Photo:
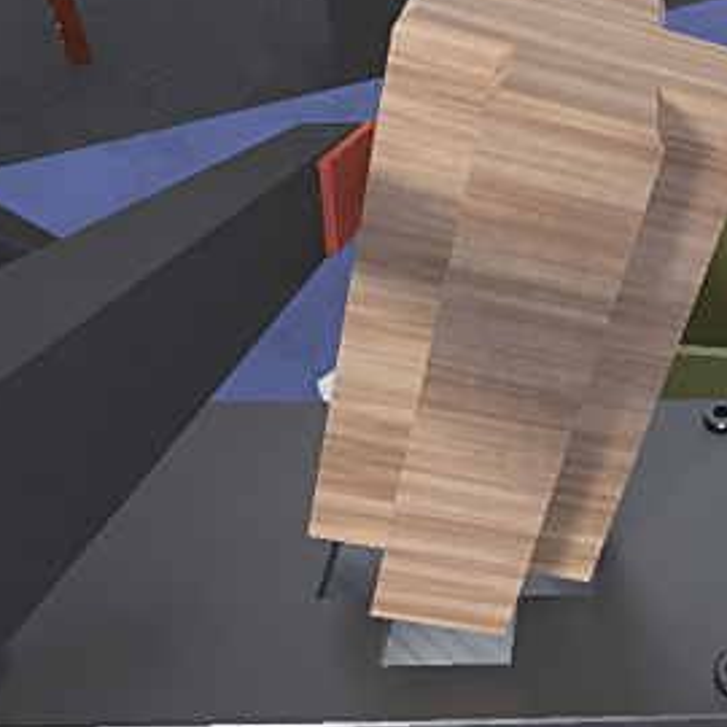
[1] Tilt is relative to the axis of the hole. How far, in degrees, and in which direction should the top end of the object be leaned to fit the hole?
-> 15.3° to the left

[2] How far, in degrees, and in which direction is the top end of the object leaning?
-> 15.3° to the right

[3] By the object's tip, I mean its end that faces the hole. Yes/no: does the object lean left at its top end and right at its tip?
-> no
